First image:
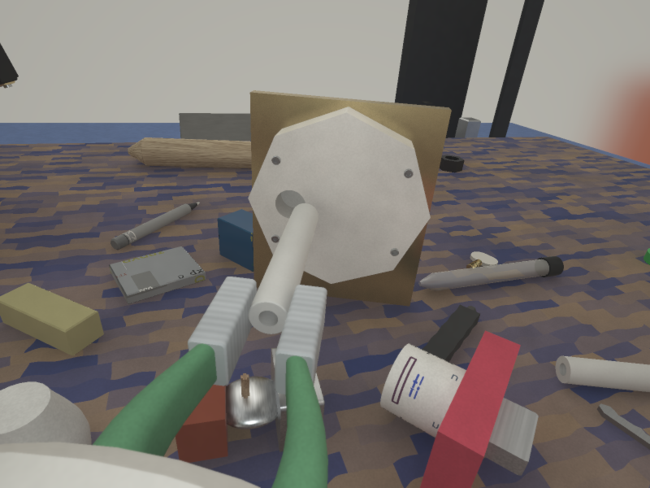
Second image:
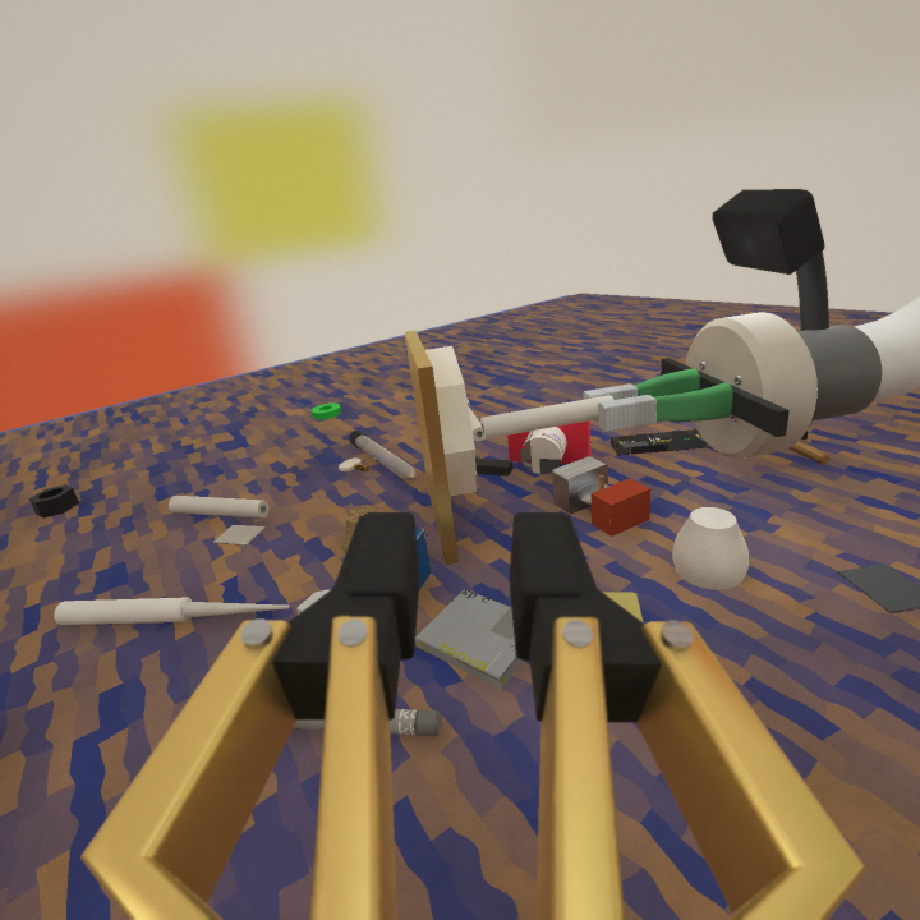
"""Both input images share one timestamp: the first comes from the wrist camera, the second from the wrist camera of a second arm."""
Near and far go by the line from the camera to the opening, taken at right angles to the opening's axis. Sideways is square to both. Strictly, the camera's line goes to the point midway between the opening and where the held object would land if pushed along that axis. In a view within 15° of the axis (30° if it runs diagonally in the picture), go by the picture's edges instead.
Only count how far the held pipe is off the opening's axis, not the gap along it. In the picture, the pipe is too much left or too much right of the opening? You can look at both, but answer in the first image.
Too much right
